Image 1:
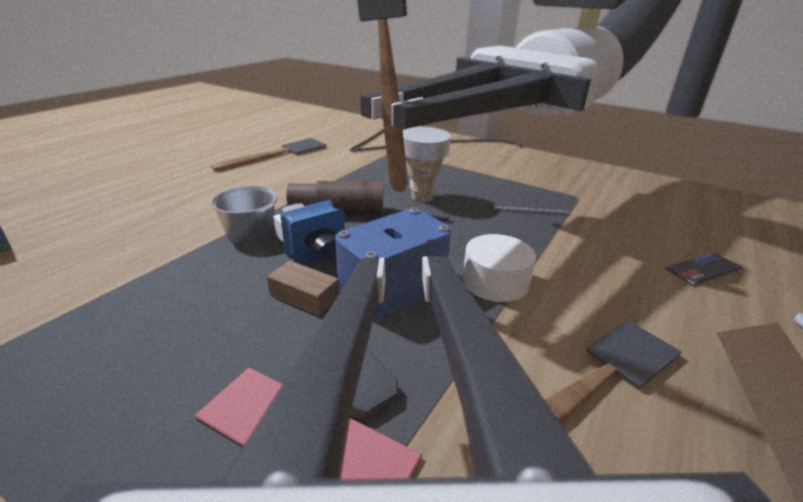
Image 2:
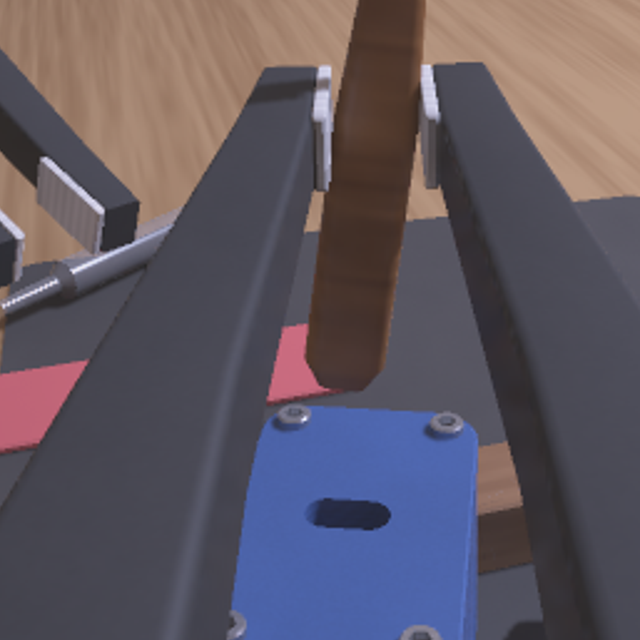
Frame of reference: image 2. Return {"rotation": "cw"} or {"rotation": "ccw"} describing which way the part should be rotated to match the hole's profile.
{"rotation": "cw"}
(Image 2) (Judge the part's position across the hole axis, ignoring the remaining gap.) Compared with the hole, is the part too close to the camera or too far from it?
Too close
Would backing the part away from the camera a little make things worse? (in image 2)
No
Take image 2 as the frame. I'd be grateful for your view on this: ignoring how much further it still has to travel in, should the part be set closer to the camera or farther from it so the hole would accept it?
farther
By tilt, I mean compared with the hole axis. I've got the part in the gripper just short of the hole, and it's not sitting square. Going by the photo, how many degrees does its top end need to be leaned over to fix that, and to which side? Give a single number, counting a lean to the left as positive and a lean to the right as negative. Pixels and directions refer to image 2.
8.3°
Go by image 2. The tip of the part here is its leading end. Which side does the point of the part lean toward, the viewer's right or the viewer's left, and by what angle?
The viewer's left, 8.3°
